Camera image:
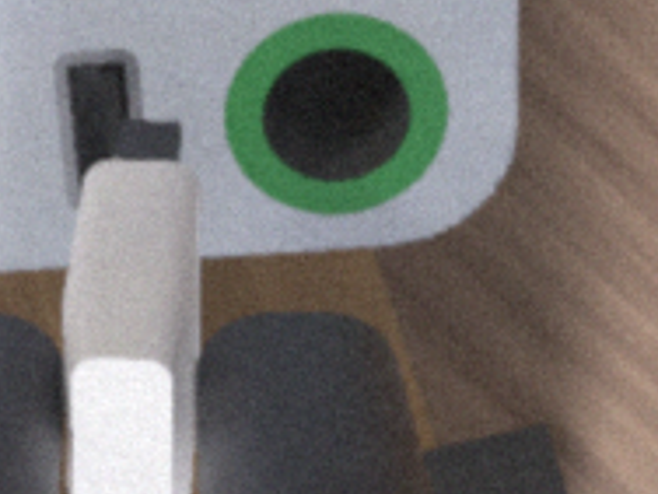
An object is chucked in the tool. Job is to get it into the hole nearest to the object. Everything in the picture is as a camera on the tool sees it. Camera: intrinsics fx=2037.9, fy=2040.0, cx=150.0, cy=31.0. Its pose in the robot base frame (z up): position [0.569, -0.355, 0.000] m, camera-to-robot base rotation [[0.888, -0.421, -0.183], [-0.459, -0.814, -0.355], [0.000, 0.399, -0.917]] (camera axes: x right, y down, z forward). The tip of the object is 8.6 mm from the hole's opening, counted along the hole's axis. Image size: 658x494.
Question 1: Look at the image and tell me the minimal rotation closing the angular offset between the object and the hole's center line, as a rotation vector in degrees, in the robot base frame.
[1, 3, 0]
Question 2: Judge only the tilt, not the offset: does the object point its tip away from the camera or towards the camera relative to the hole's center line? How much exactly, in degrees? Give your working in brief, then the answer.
If it were straight, the object would be seen about 28° from end-on
It's seen about 29° from end-on
Its back end leans 29 - 28 = 1° away from the camera, so its tip points towards the camera
Answer: Towards, 1°
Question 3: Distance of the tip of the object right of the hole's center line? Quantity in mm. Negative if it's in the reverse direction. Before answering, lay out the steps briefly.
Tip at (151, 188), hole at (102, 131)
Gap along the axis ≈ 8.6 mm
Pushed straight in, it lands at (151, 138)
Its miss has a component of 49.6 px right
Scale that way ≈ 12.44 px/mm
Offset = 49.6 / 12.44 = 4.0 mm
Answer: +4.0
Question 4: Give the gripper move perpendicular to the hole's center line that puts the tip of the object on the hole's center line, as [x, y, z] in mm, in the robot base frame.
[-3.3, 2.4, 0.0]
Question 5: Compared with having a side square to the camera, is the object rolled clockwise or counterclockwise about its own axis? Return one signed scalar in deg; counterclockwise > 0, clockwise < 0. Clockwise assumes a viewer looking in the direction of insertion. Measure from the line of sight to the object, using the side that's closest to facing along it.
+6
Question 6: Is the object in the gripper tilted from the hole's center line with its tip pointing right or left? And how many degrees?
Right, 3°
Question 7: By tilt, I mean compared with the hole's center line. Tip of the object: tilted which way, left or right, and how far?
3° to the right
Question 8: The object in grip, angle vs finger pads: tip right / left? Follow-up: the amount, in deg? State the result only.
Right, 3°
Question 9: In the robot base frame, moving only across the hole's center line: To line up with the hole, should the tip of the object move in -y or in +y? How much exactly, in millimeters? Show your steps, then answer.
Move right ≈ -4.0 mm, along [0.88, -0.48, 0.00]
Move away from the camera ≈ -0.5 mm, along [-0.48, -0.88, 0.00]
y: -4.0 × -0.48 + -0.5 × -0.88 = 2.4 mm
Answer: +y, 2.4 mm
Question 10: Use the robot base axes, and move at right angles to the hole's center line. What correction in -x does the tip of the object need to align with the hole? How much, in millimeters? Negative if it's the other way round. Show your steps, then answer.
Move right ≈ -4.0 mm, along [0.88, -0.48, 0.00]
Move away from the camera ≈ -0.5 mm, along [-0.48, -0.88, 0.00]
x: -4.0 × 0.88 + -0.5 × -0.48 = -3.3 mm
Answer: +3.3
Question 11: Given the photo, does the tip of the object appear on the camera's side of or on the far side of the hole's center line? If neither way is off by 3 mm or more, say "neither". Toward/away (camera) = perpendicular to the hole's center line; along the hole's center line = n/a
neither
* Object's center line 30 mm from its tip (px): (126, 416)
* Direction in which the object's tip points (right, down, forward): [0.05, -0.41, 0.91]
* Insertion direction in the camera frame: [0.00, -0.40, 0.92]
